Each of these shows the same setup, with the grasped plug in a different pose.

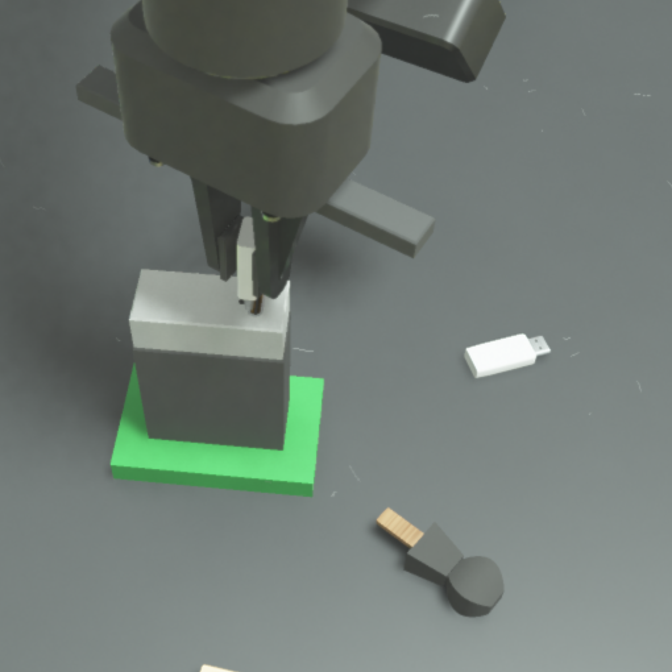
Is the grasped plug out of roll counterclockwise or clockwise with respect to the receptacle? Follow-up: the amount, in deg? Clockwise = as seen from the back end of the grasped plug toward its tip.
3 degrees clockwise
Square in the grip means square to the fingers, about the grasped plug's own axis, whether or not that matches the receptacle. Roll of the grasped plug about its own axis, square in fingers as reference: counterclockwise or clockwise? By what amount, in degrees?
23 degrees counterclockwise
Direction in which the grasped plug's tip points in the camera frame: [-0.01, 0.57, 0.82]

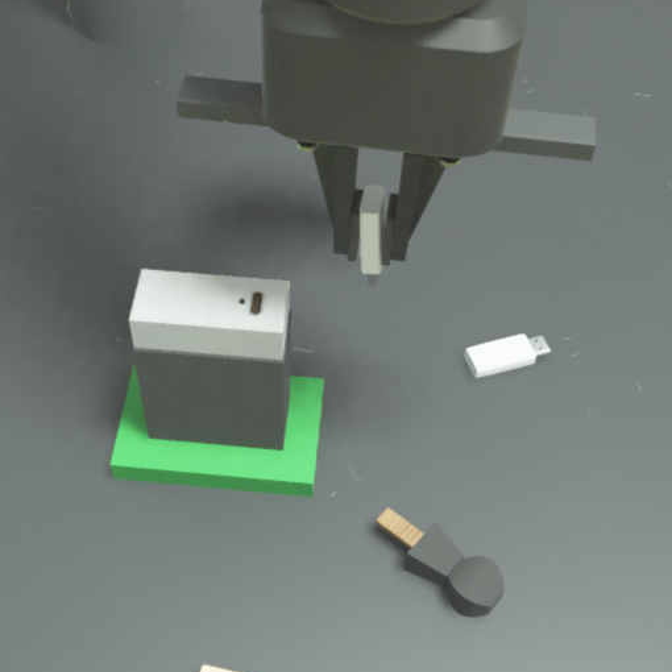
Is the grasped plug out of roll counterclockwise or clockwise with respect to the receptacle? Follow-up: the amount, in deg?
5 degrees clockwise
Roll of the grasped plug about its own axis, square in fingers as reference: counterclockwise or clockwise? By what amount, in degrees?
2 degrees clockwise
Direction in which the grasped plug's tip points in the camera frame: [0.09, 0.62, 0.78]

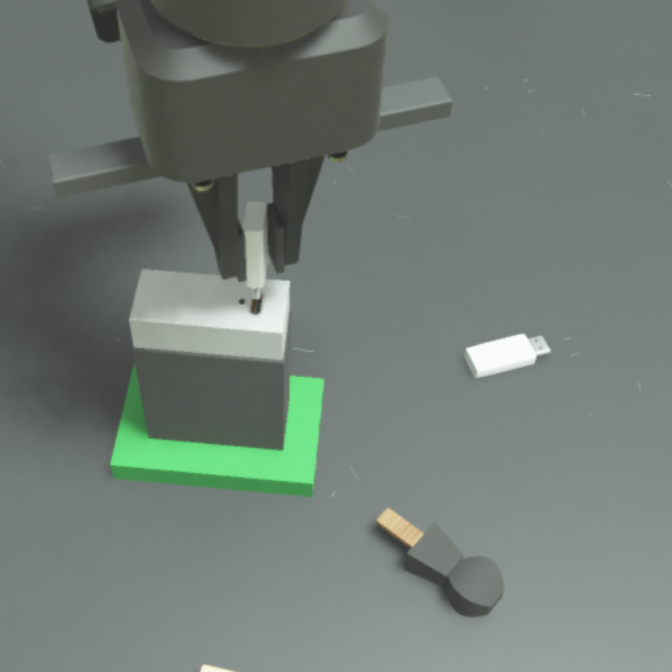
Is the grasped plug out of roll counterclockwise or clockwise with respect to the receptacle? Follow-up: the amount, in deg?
0 degrees
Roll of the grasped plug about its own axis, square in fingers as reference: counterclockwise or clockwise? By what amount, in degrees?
23 degrees clockwise
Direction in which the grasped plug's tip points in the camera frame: [0.01, 0.59, 0.81]

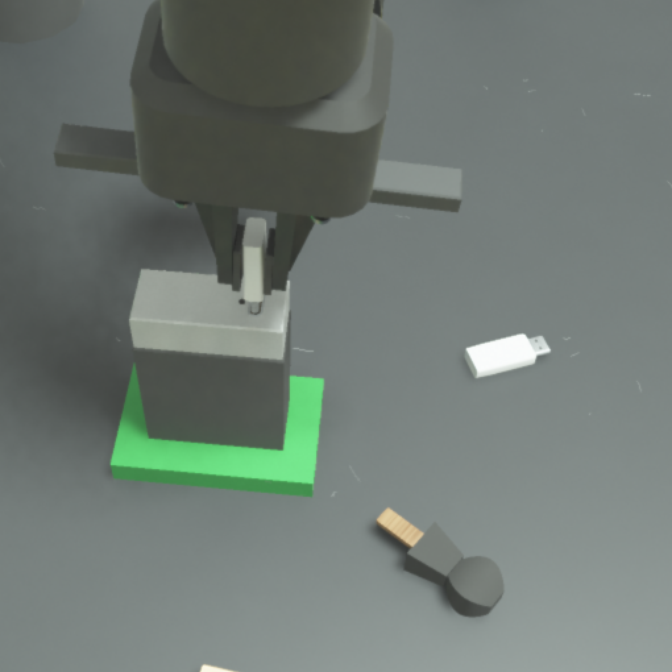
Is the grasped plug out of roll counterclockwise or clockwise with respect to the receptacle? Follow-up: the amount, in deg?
0 degrees
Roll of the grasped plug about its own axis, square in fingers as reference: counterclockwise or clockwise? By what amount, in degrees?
0 degrees
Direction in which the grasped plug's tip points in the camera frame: [0.00, 0.59, 0.81]

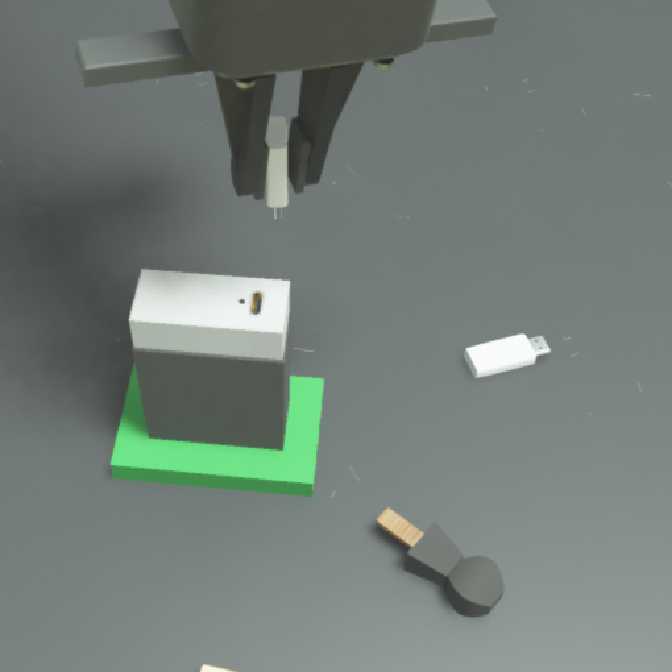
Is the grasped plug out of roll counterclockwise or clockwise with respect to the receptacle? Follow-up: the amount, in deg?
6 degrees counterclockwise
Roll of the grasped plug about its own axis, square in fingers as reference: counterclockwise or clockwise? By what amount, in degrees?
18 degrees clockwise
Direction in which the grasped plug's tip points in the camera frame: [0.02, 0.52, 0.85]

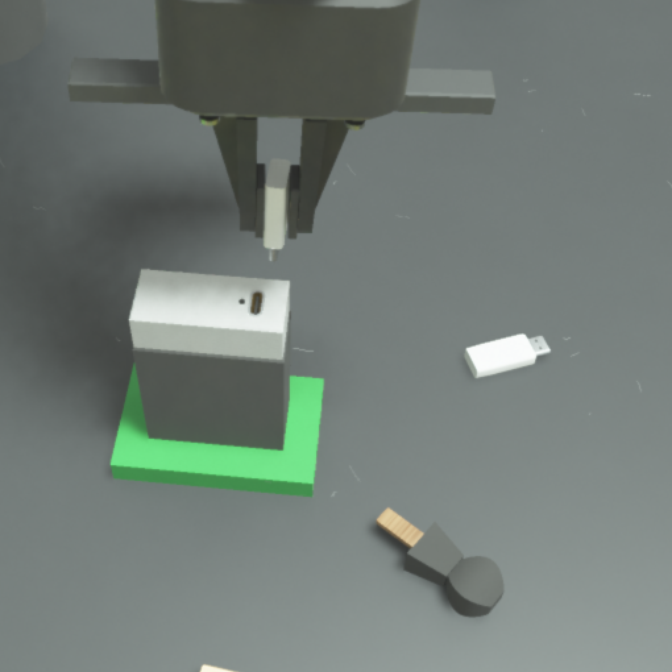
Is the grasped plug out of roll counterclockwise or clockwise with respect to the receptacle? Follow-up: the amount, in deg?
2 degrees clockwise
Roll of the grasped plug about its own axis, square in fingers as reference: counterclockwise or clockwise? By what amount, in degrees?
7 degrees clockwise
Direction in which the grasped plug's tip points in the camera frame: [-0.03, 0.59, 0.81]

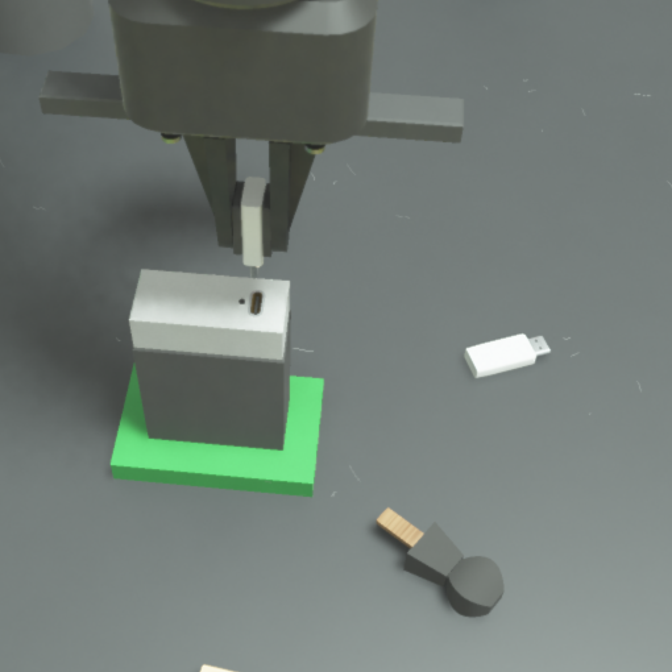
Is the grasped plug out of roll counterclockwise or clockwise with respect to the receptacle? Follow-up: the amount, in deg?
0 degrees
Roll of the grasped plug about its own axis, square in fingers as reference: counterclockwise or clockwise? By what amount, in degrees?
0 degrees
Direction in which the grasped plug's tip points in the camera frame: [0.00, 0.59, 0.81]

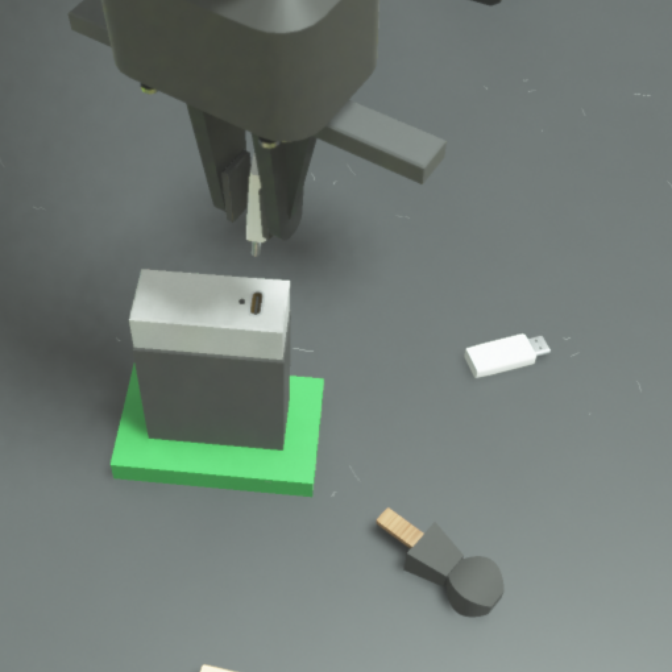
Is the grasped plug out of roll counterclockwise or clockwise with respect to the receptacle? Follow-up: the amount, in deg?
0 degrees
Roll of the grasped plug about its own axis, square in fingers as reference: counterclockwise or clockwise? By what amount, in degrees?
28 degrees counterclockwise
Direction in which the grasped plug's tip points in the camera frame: [-0.06, 0.64, 0.76]
